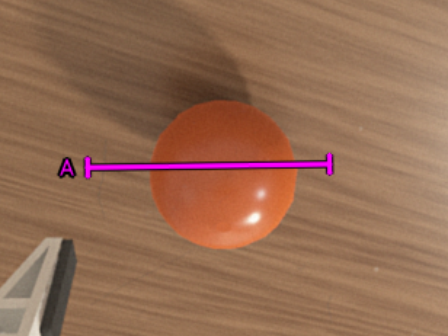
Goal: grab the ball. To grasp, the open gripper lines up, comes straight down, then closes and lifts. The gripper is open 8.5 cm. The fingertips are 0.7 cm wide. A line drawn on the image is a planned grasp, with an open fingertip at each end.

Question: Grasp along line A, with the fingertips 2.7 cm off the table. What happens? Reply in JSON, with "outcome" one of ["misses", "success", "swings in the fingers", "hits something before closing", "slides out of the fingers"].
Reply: {"outcome": "success"}
